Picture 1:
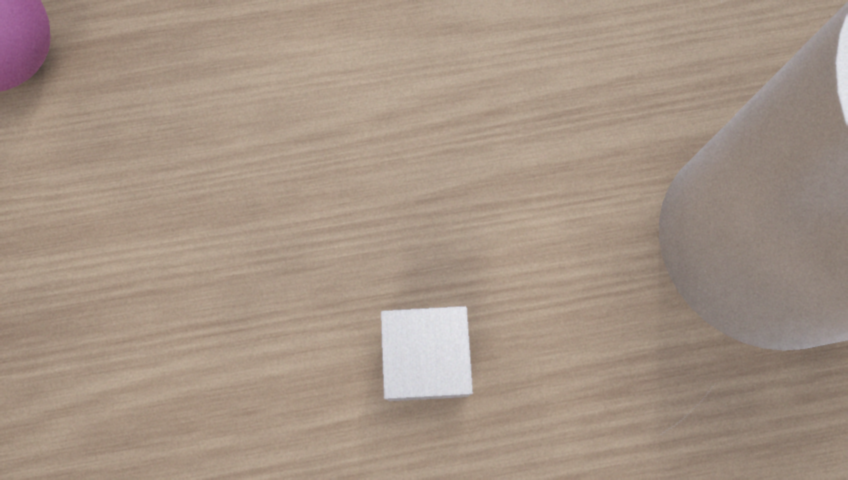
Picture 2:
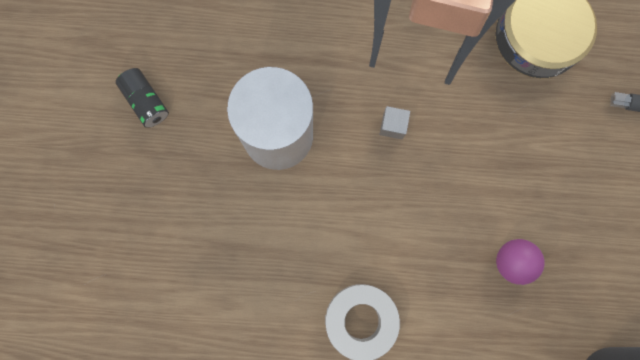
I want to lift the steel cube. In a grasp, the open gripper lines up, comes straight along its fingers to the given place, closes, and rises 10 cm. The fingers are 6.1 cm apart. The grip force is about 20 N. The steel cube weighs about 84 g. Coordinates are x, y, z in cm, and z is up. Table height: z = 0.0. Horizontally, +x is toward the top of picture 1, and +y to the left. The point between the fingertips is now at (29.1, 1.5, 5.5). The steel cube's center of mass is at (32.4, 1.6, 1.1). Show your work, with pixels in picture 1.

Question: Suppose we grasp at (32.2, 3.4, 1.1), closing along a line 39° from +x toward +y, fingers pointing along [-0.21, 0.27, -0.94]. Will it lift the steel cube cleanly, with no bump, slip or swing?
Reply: Open fingertips: (294, 275) and (430, 453)
Their height above the table: 1.1 cm
Way in: clear.
The fingers overlap it by 1.2 cm from their tips.
They meet a corner or a slope.
That's too steep for friction to hold.
Answer: No
